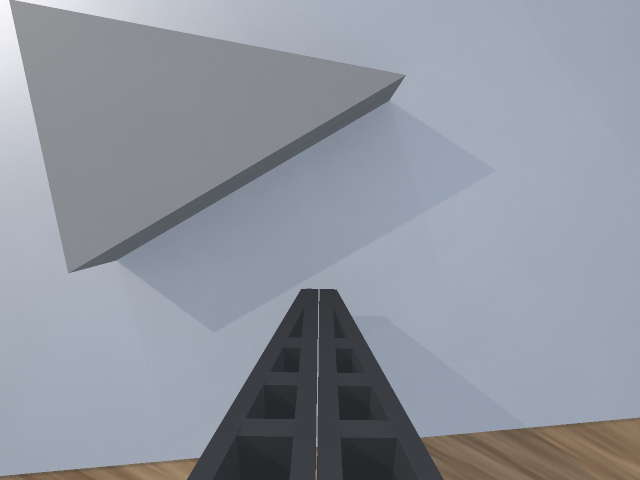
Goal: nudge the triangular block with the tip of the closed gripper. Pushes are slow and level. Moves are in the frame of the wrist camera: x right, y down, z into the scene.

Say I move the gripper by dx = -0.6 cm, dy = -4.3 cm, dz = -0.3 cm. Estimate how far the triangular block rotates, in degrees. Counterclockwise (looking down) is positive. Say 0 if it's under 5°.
25
